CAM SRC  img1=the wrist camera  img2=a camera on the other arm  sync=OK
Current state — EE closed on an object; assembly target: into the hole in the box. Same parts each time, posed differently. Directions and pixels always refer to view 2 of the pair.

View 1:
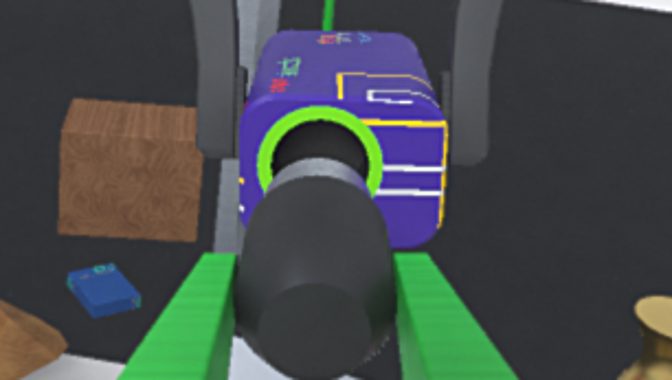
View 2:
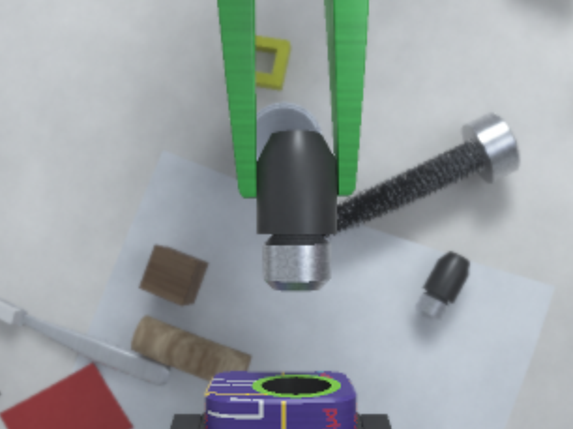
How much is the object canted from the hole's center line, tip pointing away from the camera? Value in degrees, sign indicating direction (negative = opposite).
-1

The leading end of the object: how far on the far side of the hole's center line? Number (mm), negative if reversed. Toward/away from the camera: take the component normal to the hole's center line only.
-2.7

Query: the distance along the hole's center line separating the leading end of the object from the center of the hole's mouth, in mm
26.3 mm

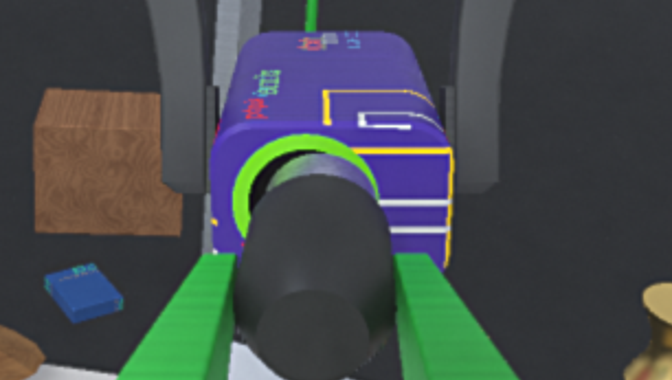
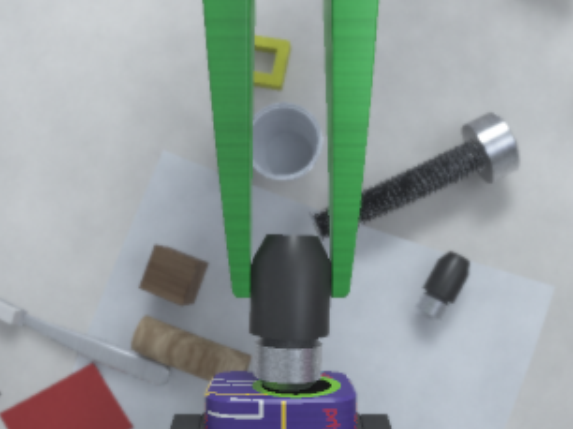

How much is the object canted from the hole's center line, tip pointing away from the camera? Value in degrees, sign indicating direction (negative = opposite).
-2

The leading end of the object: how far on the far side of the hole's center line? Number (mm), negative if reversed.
-1.0

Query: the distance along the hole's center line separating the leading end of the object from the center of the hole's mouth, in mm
0.4 mm

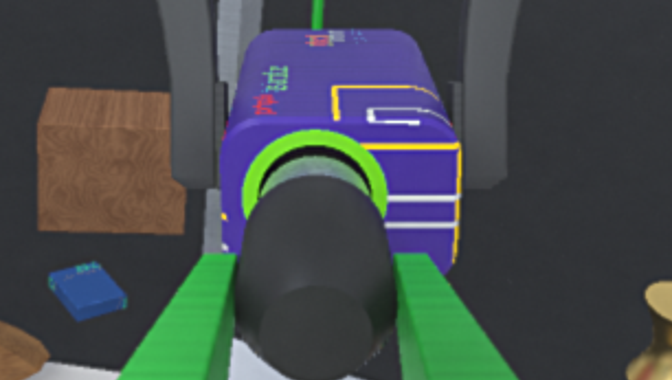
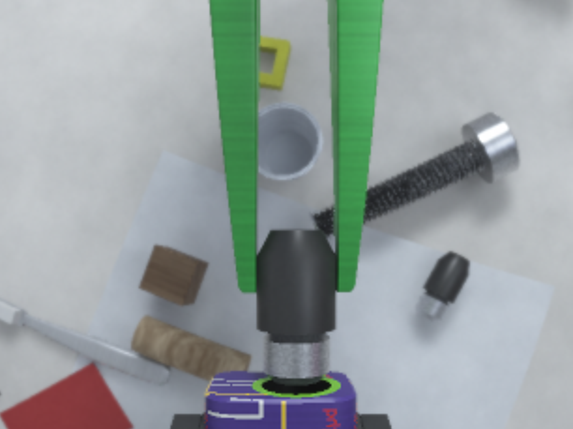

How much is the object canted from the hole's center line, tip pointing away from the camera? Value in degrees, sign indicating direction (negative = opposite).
0

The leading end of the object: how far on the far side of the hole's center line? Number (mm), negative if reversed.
0.0

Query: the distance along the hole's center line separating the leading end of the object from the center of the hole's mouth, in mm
1.7 mm

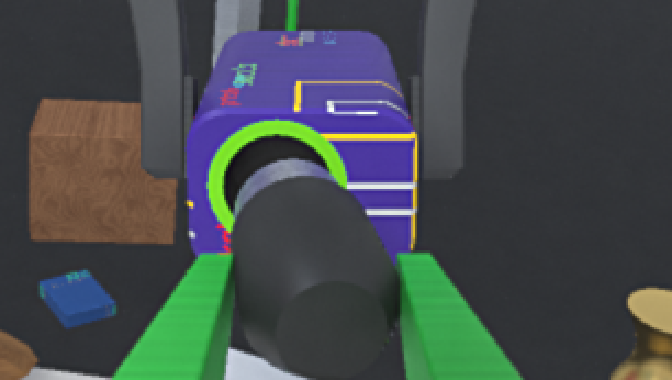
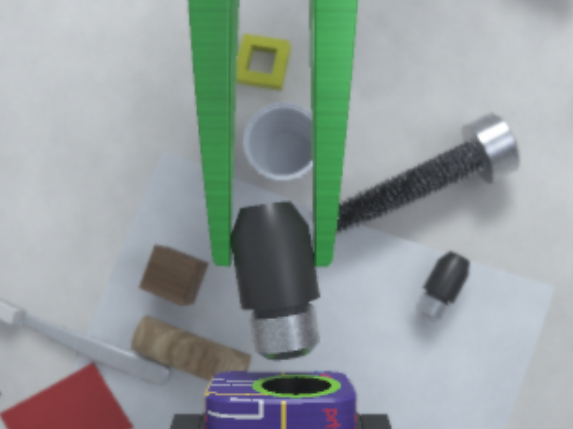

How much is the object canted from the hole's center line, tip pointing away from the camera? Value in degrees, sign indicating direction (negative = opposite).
0

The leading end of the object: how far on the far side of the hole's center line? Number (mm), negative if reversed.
-0.1

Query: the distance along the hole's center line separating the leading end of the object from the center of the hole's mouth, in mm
8.7 mm

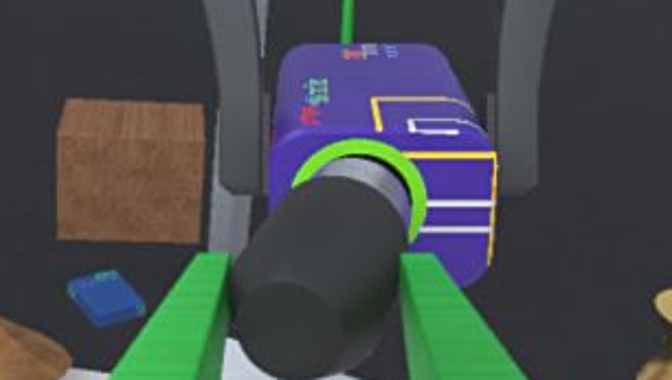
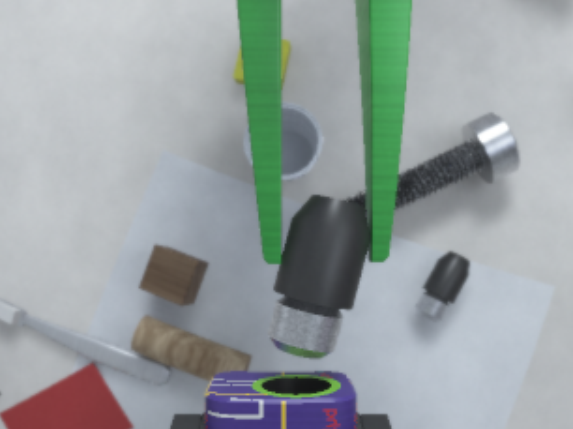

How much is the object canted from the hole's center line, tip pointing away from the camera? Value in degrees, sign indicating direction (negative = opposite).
-1

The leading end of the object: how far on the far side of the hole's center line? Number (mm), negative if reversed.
-4.1

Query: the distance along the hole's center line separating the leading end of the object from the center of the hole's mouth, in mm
10.3 mm

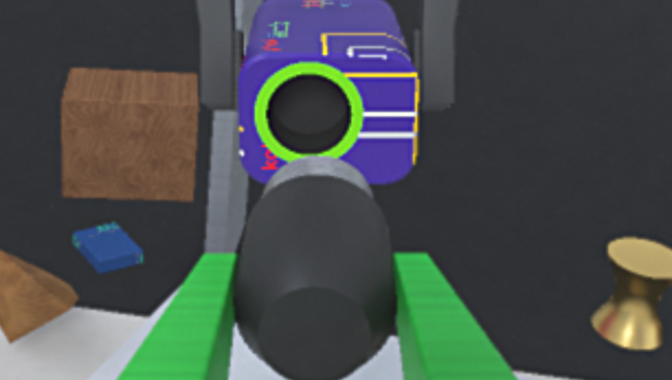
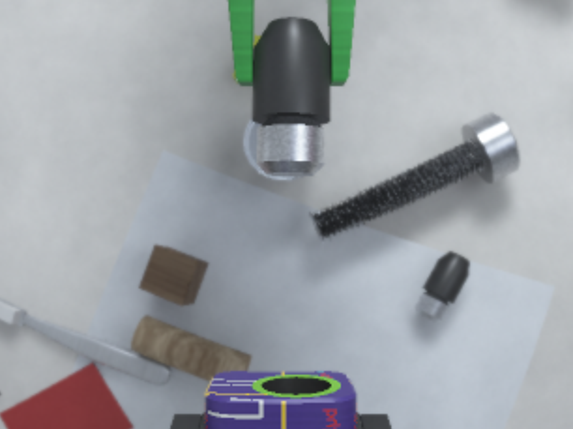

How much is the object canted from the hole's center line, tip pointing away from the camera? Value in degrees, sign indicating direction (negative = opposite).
-1

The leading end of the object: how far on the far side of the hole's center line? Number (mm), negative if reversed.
-3.9

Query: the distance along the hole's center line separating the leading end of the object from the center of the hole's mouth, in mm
55.5 mm
